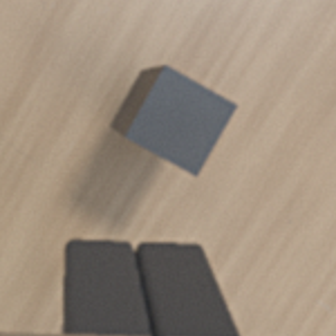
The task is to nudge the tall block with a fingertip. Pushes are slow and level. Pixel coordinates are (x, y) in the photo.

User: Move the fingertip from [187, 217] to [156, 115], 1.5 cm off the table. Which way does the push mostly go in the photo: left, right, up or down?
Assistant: up

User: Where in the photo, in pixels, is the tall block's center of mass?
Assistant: [165, 117]

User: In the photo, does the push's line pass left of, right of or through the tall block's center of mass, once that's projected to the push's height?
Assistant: Through it

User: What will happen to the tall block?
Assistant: It slides along with almost no turn.
